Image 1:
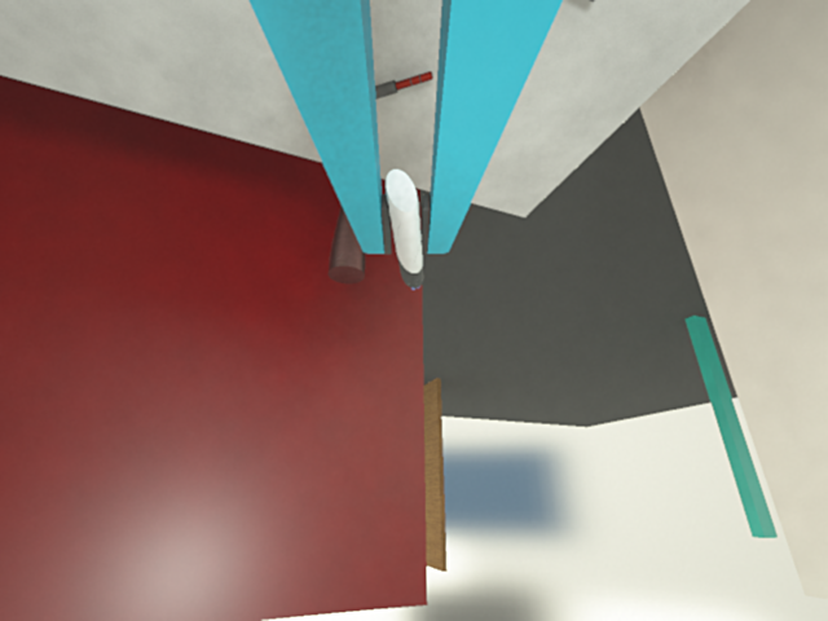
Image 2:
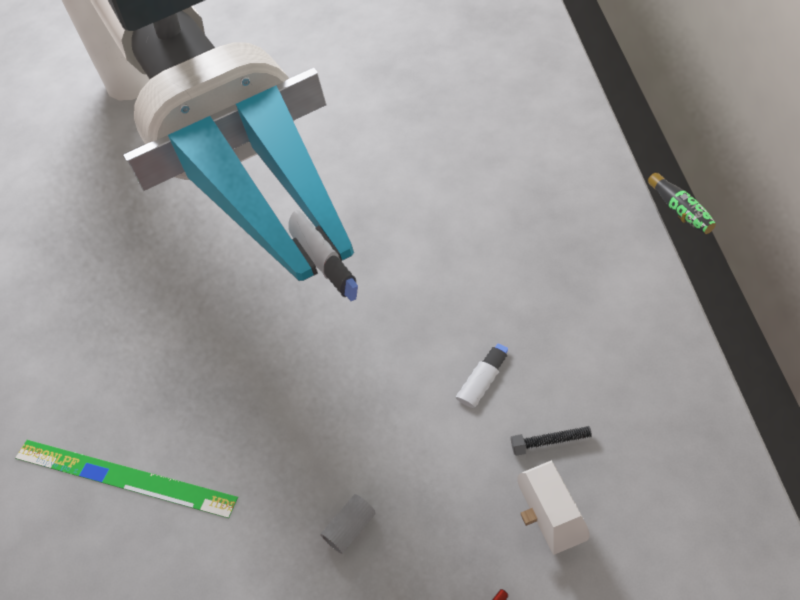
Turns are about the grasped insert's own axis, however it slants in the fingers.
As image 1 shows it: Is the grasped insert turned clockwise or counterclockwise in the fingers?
Counterclockwise
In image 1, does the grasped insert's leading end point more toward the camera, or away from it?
Away
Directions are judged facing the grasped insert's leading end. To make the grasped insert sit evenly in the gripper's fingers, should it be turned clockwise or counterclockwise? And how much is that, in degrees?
Counterclockwise, 17.5 degrees
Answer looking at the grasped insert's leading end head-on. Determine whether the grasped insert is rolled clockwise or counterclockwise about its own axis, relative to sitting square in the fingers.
Clockwise
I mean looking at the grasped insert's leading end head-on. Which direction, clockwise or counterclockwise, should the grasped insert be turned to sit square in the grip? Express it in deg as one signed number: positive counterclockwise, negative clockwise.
17.5
